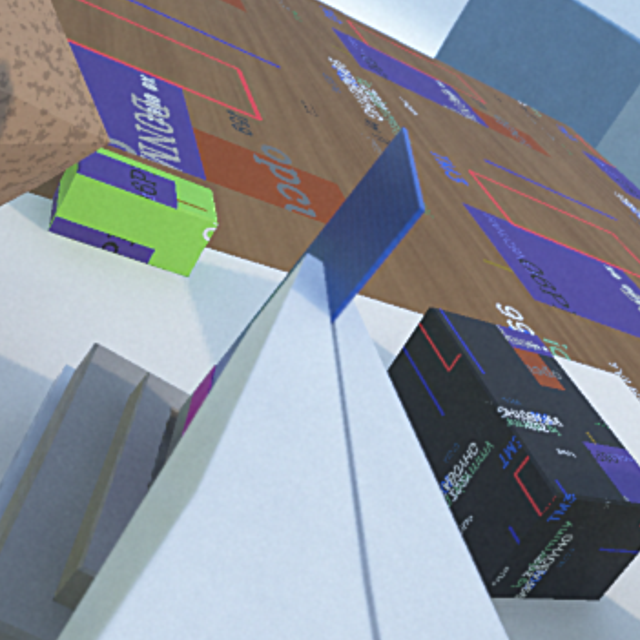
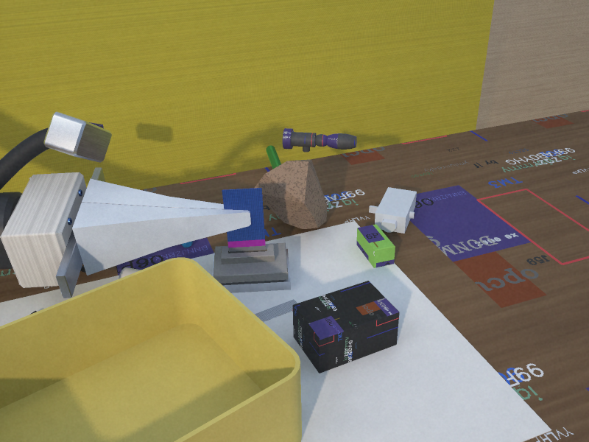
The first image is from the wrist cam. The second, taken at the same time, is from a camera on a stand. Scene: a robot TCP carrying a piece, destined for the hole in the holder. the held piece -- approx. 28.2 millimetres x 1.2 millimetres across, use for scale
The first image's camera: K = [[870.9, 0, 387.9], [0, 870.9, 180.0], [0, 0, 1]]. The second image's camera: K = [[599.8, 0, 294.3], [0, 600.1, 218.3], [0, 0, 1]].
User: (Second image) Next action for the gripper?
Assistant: It's lined up and straight, so slide it straight in.
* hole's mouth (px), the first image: (162, 475)
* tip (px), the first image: (166, 472)
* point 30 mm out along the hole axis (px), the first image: (283, 323)
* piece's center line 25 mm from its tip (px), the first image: (266, 346)
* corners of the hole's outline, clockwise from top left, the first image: (172, 407), (186, 415), (149, 560), (131, 551)
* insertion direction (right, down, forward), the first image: [-0.60, 0.76, 0.26]
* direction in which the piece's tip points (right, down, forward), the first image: [-0.60, 0.76, 0.26]
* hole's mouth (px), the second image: (247, 250)
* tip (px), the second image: (247, 250)
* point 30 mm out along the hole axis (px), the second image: (245, 220)
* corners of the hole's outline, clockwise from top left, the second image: (228, 250), (266, 248), (266, 251), (228, 253)
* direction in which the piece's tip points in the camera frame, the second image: [0.02, 0.79, 0.61]
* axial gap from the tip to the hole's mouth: 1 mm
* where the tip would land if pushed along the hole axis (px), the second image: (247, 251)
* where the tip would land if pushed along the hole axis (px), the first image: (162, 476)
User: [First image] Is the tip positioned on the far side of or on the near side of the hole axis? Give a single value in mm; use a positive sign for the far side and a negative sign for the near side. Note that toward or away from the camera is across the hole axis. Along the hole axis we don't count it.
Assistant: 0
